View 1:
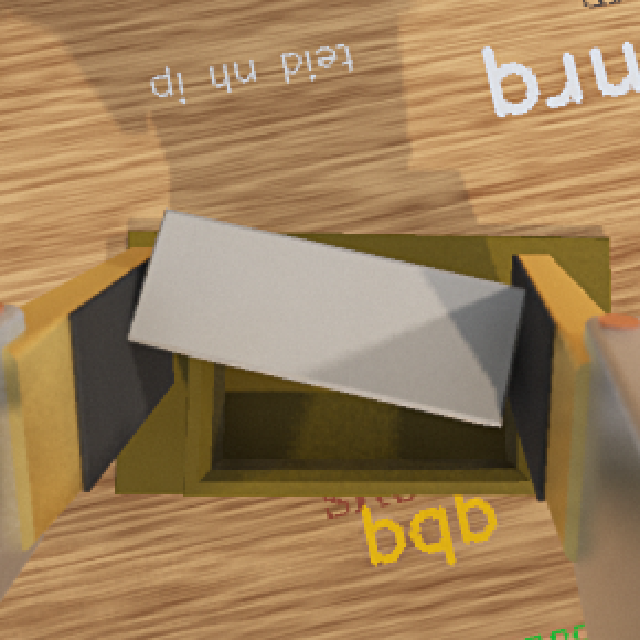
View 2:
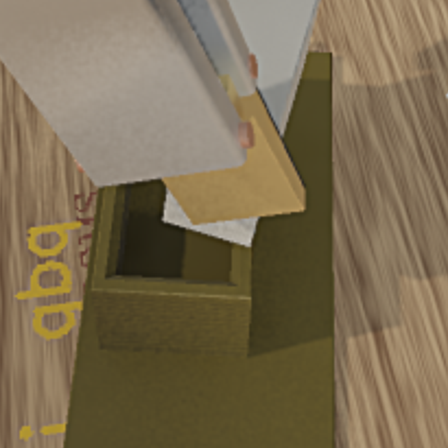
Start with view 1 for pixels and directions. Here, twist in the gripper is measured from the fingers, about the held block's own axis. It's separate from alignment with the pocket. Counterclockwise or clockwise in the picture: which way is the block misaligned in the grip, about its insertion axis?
clockwise
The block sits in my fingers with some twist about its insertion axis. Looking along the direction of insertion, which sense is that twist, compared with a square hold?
Clockwise
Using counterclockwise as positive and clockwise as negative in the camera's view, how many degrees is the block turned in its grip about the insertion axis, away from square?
-11.7°
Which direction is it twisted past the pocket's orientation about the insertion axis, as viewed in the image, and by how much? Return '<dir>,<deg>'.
clockwise,12.6
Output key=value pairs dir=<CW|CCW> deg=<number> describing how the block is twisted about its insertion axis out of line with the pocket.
dir=CW deg=12.6
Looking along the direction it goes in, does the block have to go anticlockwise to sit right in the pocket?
Yes
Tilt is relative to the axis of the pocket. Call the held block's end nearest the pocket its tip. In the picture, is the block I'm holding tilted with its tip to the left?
No
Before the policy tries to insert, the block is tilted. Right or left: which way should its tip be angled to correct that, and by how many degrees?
Left, 3.4 degrees
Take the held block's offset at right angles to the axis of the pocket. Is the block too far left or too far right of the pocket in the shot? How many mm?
Left, 4 mm
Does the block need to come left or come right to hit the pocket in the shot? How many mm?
Right, 4 mm
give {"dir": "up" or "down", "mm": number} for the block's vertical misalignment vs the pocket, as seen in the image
{"dir": "up", "mm": 13}
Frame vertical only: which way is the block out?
Toward the top
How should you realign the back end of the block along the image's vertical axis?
Tilt it down
